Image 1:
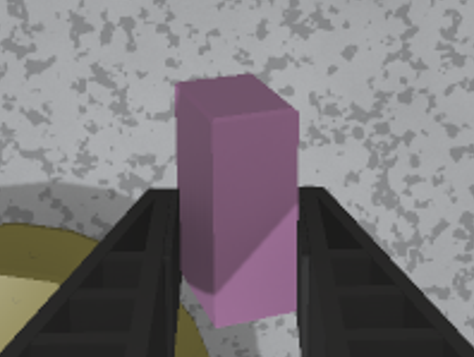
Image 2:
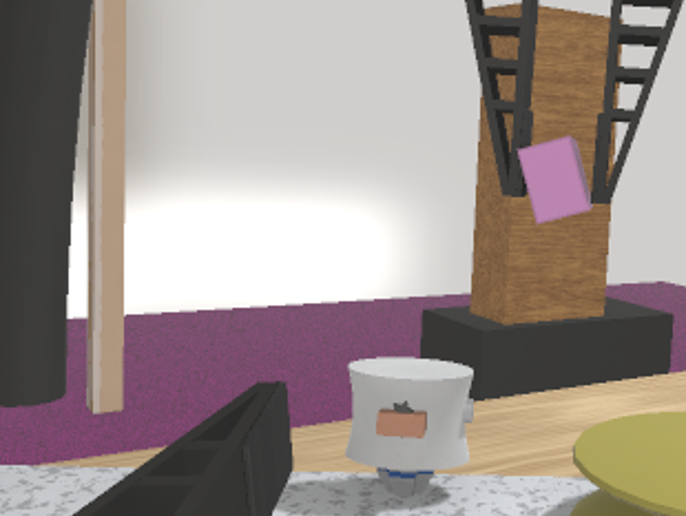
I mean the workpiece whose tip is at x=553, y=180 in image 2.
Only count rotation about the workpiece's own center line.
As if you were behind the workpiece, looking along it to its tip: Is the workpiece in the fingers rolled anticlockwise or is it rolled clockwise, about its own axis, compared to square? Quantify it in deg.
20 degrees clockwise

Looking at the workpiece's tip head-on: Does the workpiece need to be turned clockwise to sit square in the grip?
yes

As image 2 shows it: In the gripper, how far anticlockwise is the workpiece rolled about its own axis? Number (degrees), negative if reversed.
20

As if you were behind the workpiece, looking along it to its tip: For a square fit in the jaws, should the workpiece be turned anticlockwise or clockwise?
anticlockwise
